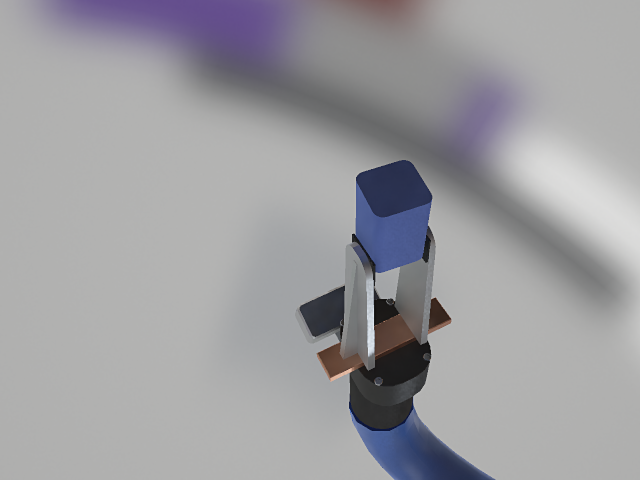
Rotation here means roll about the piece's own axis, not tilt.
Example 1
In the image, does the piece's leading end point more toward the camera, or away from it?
Toward
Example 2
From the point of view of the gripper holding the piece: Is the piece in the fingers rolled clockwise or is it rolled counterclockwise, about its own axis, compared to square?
Counterclockwise
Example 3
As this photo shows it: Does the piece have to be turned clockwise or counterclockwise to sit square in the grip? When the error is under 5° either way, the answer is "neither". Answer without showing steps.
Counterclockwise
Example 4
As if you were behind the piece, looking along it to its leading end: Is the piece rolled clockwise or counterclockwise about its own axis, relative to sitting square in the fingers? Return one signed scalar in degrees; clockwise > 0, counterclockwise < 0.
-6
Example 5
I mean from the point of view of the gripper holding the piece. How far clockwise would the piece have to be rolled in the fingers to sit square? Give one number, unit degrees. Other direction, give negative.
6
